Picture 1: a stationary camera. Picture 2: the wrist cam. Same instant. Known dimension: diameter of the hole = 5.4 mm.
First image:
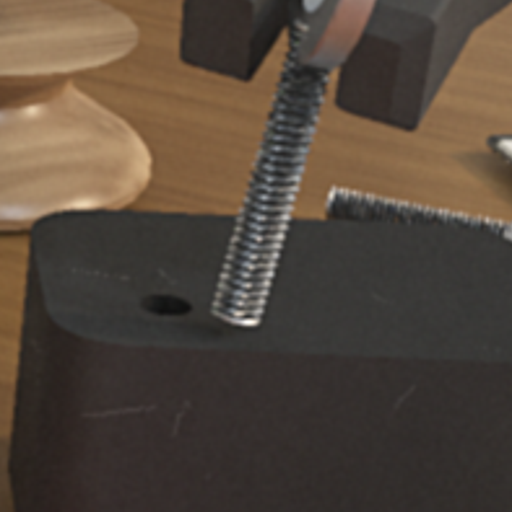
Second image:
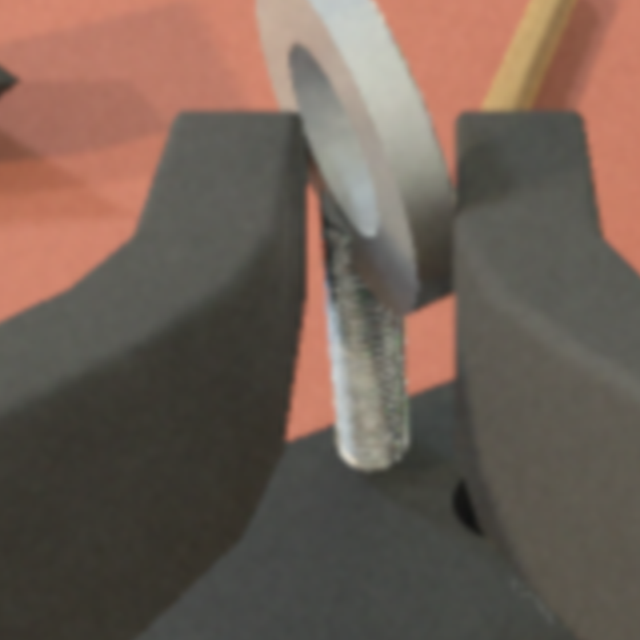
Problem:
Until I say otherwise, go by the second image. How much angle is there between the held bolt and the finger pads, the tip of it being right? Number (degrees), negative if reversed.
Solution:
0
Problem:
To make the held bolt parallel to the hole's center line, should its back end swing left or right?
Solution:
right
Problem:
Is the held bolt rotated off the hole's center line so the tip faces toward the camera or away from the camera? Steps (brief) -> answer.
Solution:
If it were straight, the held bolt would be seen about 37° from end-on
It's seen about 28° from end-on
Its back end leans 37 - 28 = 9° toward the camera, so its tip points away from the camera
Answer: away
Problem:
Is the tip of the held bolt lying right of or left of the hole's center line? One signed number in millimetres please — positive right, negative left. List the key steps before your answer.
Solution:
Tip at (373,438), hole at (491,503)
Gap along the axis ≈ 1.9 mm
Pushed straight in, it lands at (371,455)
Its miss has a component of 125.4 px left
Scale that way ≈ 14.6 px/mm
Offset = 125.4 / 14.6 = 8.6 mm
Answer: -8.6
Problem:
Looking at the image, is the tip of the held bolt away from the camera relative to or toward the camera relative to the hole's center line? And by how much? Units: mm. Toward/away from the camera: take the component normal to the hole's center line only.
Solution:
away, 2.4 mm
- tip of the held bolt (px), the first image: (234,317)
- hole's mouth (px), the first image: (165,305)
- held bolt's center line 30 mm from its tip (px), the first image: (323,13)
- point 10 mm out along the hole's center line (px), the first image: (177,211)
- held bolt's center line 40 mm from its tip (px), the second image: (353,83)
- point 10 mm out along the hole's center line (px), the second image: (506,409)
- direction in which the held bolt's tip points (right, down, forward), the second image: [0.00, 0.71, 0.70]
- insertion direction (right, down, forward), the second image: [-0.09, 0.81, 0.57]
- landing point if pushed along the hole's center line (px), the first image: (231,335)
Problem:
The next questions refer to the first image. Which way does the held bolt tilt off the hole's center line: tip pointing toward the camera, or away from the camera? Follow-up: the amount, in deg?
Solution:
toward, 8°
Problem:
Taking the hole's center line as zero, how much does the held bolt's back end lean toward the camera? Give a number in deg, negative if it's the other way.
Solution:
-8
